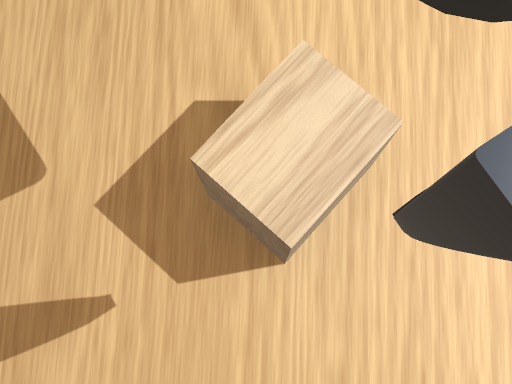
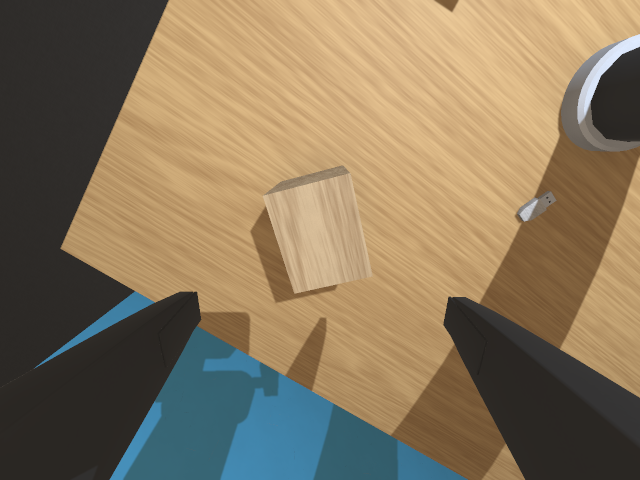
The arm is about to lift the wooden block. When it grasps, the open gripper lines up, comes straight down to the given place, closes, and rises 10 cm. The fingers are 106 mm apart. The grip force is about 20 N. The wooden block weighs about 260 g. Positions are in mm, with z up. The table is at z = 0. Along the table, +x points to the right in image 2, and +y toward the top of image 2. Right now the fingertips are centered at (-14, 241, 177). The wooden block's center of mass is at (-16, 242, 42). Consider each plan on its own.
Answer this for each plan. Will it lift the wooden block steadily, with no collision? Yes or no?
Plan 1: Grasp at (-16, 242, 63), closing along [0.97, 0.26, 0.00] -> Yes
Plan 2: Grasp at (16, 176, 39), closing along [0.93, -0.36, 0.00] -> No
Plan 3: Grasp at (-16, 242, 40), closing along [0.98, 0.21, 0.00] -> Yes
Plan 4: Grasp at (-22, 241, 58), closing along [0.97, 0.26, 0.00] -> Yes
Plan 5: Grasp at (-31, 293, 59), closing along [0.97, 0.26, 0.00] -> No
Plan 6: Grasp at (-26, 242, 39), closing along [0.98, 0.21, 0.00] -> Yes
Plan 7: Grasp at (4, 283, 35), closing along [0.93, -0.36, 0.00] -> No
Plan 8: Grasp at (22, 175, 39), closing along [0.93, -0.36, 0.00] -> No
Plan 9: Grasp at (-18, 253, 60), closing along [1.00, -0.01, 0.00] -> Yes
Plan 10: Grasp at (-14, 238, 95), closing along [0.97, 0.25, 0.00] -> No
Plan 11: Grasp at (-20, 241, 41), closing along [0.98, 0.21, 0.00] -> Yes
